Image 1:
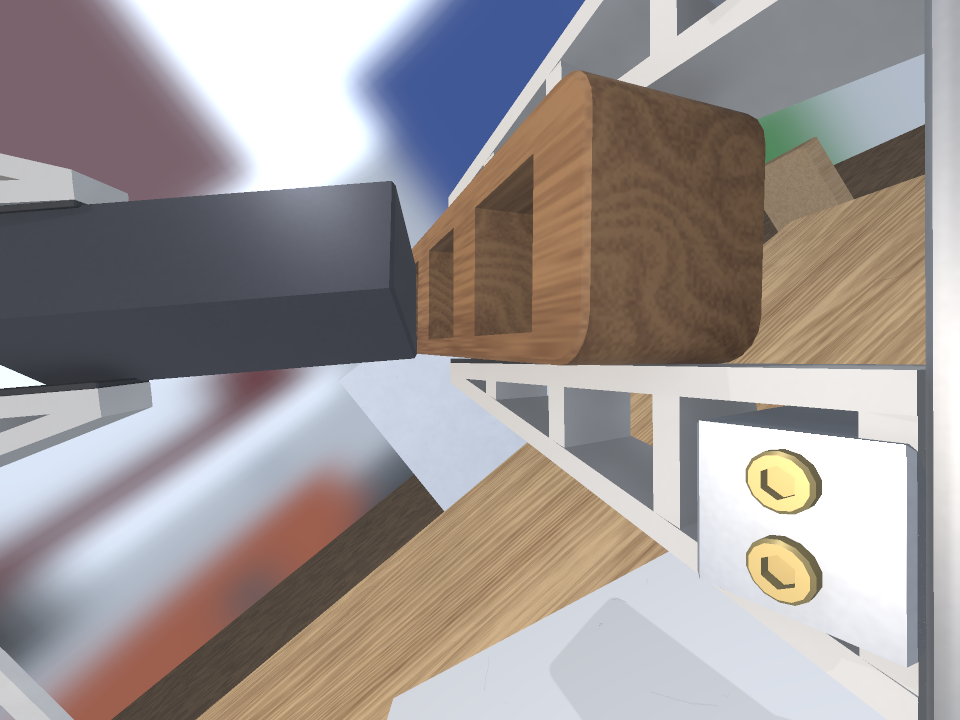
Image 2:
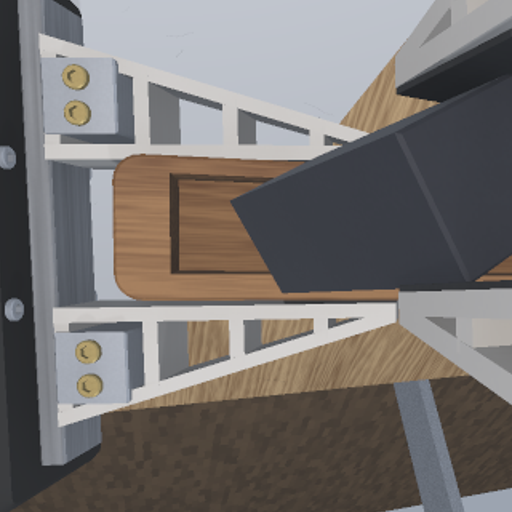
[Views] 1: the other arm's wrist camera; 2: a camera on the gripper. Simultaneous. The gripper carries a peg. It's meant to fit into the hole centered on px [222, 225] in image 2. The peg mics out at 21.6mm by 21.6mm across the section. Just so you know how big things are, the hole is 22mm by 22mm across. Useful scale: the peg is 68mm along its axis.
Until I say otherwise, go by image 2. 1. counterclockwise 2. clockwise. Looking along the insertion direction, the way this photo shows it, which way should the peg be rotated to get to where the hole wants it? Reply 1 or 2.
2

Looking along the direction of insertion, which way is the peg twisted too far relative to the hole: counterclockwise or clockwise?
counterclockwise

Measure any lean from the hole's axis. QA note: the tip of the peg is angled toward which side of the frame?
Left

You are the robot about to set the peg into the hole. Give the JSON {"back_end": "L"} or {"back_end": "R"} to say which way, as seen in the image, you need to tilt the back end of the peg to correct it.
{"back_end": "L"}

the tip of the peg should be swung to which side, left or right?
right

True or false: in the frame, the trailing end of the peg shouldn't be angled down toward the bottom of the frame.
False

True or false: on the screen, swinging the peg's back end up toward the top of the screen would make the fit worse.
True

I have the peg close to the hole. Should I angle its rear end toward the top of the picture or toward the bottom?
Bottom

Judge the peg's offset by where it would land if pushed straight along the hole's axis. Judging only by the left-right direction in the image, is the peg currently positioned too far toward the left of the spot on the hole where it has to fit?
No

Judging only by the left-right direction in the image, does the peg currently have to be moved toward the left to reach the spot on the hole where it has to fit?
Yes

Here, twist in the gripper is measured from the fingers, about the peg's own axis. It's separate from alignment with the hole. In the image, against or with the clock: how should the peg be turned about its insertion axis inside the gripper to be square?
with the clock

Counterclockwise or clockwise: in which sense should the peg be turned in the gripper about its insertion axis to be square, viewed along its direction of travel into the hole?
Clockwise
